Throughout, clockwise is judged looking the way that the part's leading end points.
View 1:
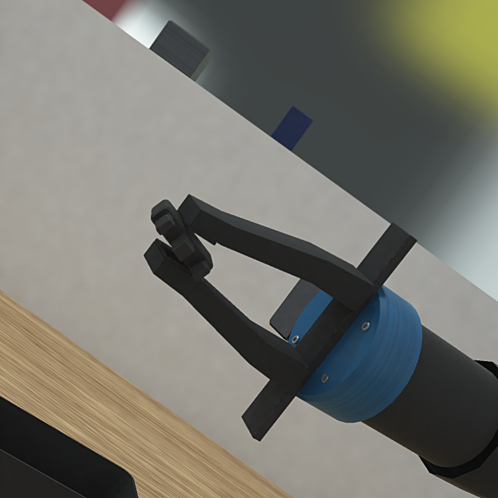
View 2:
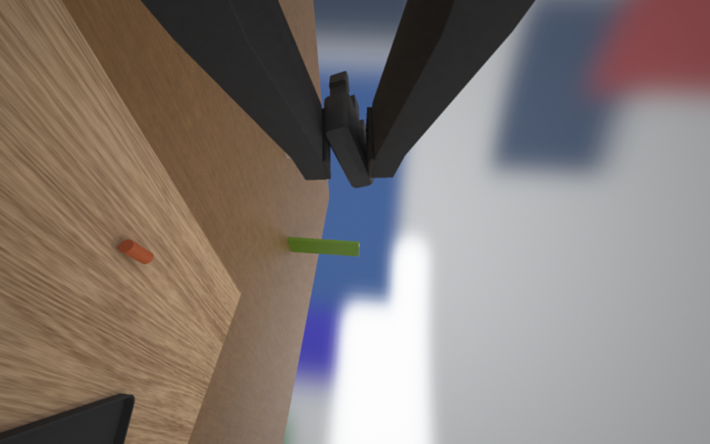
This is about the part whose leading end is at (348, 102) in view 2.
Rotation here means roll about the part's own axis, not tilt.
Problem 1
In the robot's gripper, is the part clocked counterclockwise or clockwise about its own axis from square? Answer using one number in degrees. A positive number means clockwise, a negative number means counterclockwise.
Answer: -17
